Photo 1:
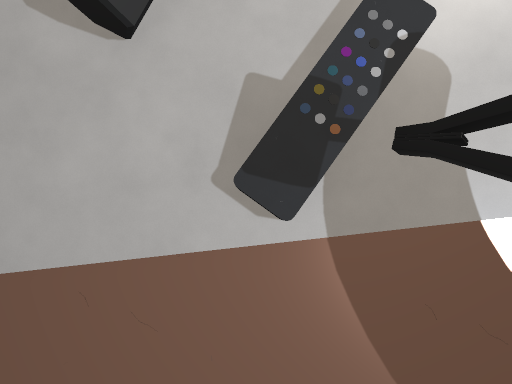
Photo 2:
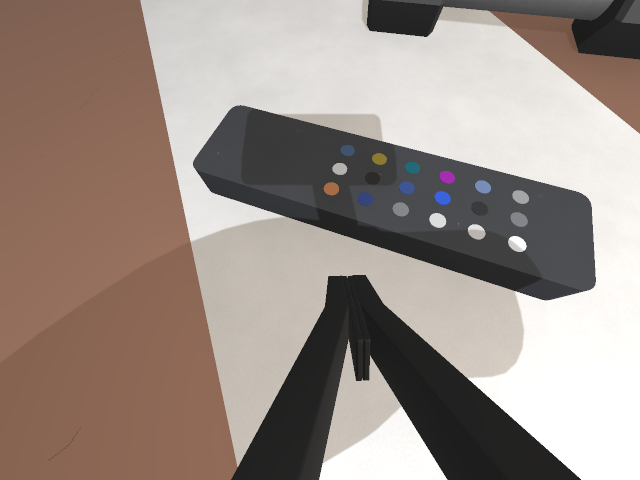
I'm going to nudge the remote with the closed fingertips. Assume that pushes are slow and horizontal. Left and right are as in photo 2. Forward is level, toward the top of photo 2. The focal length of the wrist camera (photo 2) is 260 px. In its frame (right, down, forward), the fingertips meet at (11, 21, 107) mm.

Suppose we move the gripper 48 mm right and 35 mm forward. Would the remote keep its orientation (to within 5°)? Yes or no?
No

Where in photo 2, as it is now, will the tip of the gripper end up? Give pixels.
(447, 215)

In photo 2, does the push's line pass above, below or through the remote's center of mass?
Below it

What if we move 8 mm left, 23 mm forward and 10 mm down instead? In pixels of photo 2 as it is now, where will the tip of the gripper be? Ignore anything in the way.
(327, 247)
